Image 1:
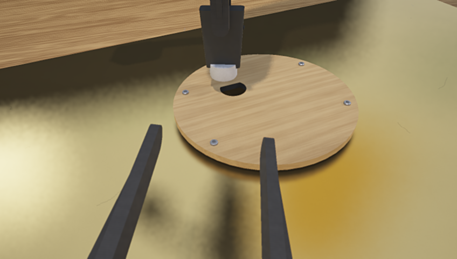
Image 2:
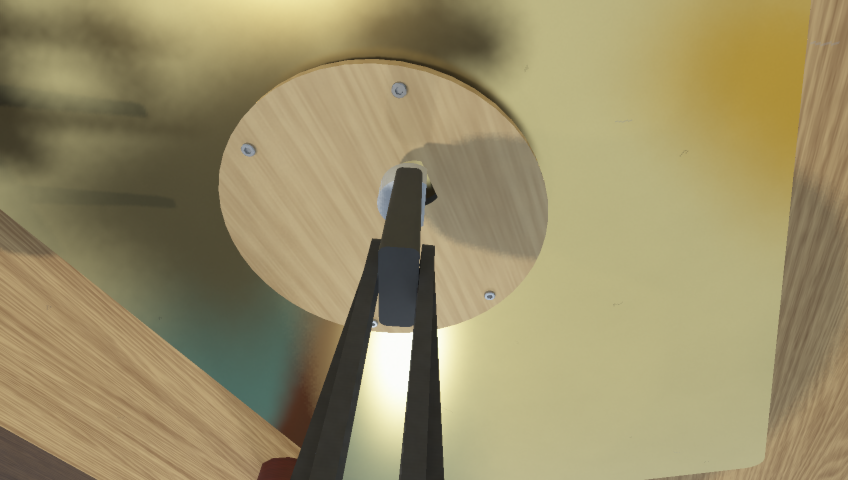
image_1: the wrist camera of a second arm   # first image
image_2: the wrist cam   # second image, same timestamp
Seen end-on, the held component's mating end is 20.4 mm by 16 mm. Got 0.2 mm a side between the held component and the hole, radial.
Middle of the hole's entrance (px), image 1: [233, 88]
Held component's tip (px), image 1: [223, 74]
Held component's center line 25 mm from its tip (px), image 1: [222, 43]
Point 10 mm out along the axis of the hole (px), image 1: [233, 77]
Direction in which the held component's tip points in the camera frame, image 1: [0.01, 0.77, 0.64]
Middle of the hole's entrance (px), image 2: [415, 184]
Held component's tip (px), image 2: [409, 187]
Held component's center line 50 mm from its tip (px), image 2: [398, 289]
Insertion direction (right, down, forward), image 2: [0.05, -0.63, 0.78]
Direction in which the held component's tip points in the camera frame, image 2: [0.03, -0.63, 0.77]
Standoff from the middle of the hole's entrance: 13.2 mm
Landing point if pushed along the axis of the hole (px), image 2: [412, 168]
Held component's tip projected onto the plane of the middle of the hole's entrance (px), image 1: [224, 89]
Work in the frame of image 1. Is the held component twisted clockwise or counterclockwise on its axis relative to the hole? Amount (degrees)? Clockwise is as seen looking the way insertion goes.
Clockwise, 26°
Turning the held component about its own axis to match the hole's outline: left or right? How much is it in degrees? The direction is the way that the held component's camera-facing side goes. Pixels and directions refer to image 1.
Right, 26°
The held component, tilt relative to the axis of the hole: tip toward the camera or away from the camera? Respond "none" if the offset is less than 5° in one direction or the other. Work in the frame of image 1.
none
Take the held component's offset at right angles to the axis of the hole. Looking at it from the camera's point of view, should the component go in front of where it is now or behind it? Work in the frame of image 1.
behind
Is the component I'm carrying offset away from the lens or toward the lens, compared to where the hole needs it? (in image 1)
It's offset toward the lens.
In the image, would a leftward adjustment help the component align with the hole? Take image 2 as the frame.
No
